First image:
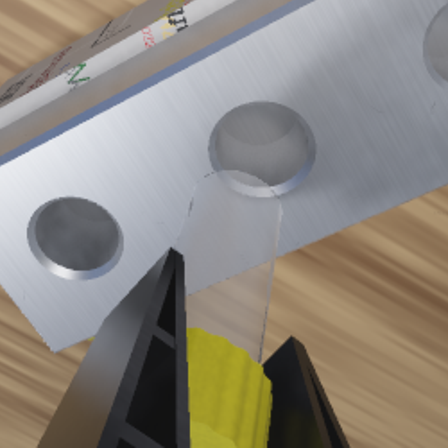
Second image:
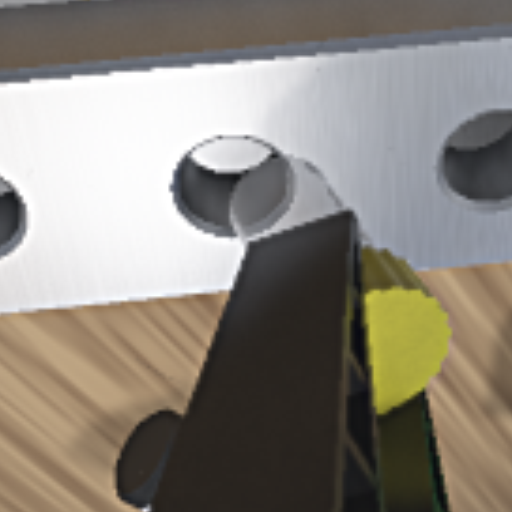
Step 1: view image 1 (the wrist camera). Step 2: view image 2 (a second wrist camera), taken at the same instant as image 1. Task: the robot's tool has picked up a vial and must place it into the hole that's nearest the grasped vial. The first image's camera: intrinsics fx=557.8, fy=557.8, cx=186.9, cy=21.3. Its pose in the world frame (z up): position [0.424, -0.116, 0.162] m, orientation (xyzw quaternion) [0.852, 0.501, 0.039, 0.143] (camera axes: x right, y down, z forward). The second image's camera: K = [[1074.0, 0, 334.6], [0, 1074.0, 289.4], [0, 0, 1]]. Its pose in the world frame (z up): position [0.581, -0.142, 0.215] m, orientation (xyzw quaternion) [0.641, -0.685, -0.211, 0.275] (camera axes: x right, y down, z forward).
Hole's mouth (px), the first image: [261, 150]
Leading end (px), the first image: [237, 201]
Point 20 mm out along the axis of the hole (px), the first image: [267, 211]
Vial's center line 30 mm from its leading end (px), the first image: [200, 355]
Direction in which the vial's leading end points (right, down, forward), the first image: [0.25, -0.46, 0.85]
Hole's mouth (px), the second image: [233, 188]
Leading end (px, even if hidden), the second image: [277, 200]
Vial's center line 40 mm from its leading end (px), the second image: [369, 341]
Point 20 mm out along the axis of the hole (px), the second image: [237, 261]
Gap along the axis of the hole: 9 mm
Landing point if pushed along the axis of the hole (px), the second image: [274, 170]
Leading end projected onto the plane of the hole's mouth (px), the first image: [236, 175]

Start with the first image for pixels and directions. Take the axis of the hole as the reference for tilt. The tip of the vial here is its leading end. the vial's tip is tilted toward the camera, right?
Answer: yes

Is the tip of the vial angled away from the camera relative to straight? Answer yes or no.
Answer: no

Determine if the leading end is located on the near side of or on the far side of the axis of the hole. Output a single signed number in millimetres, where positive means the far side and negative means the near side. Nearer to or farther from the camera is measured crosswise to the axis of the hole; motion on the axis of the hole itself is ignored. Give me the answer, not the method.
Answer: +6

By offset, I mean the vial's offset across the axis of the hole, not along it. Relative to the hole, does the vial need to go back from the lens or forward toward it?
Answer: Forward toward the lens, 6 mm.

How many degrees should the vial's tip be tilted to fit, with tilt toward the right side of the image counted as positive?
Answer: -11°

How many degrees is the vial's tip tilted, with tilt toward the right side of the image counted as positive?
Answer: 11°

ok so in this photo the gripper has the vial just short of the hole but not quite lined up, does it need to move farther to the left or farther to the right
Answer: farther to the right

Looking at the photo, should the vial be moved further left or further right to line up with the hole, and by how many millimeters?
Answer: Further right, 5 mm

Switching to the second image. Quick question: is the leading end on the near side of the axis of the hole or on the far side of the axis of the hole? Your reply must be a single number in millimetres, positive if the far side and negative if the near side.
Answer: -3

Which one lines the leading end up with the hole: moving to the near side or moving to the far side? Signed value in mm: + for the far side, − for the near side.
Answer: +3
